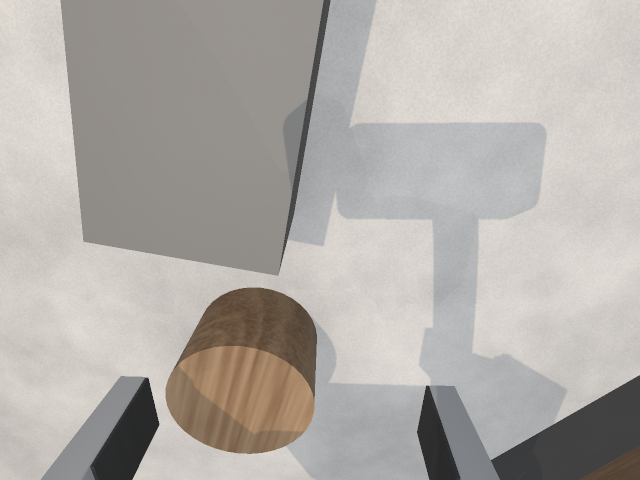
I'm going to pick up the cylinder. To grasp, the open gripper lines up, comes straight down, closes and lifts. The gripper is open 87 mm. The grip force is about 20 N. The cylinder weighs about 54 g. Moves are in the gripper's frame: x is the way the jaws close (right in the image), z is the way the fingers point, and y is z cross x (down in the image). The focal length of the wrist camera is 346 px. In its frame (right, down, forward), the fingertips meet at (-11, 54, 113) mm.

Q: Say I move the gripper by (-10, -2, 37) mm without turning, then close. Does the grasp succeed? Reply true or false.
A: true

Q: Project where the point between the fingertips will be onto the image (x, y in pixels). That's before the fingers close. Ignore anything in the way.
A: (271, 327)

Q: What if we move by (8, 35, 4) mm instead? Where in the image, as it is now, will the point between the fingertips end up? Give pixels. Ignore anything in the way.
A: (312, 465)

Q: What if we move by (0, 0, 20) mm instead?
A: (292, 360)
